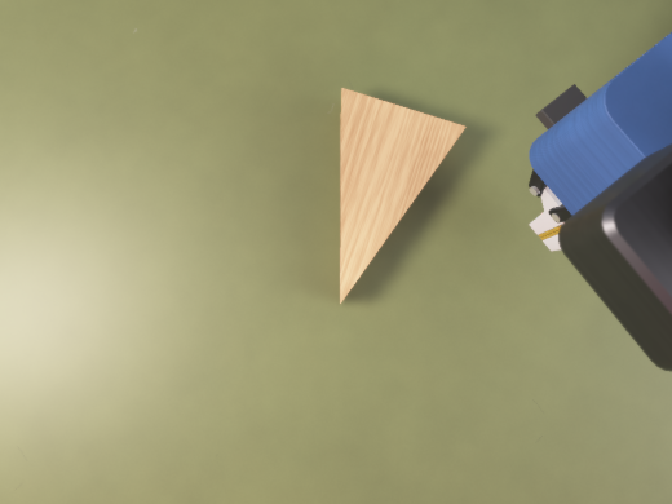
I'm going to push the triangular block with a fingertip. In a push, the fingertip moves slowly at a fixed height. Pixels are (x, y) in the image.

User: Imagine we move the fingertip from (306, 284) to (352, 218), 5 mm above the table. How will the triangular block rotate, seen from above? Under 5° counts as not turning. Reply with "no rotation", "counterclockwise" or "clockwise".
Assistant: counterclockwise
